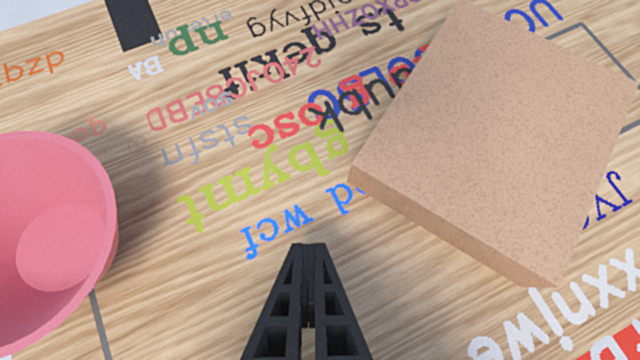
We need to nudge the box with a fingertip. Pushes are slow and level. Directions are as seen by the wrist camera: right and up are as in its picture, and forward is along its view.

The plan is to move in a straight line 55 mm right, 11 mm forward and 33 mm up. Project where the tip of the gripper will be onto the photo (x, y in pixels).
[427, 179]

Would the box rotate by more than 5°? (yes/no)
no
